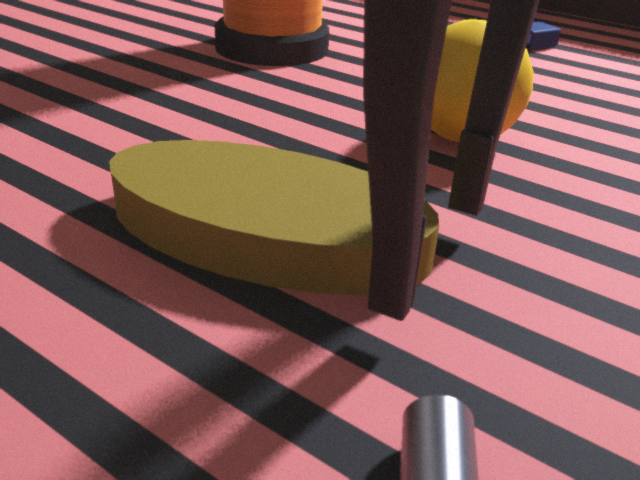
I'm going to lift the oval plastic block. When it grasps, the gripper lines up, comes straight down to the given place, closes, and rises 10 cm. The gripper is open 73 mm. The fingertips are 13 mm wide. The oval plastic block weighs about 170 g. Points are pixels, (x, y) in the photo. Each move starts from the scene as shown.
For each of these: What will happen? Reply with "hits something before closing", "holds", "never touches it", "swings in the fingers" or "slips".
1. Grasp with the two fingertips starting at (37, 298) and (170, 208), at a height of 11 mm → hits something before closing
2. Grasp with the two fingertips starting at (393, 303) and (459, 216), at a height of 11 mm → slips
